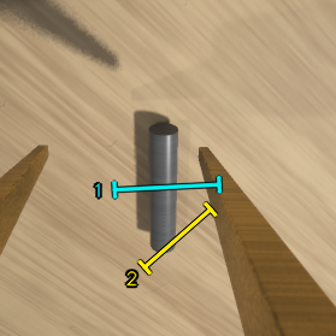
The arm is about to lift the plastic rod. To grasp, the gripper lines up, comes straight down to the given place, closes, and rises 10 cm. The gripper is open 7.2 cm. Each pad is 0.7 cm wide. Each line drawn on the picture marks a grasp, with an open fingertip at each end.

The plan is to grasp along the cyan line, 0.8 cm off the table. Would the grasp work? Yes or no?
Yes
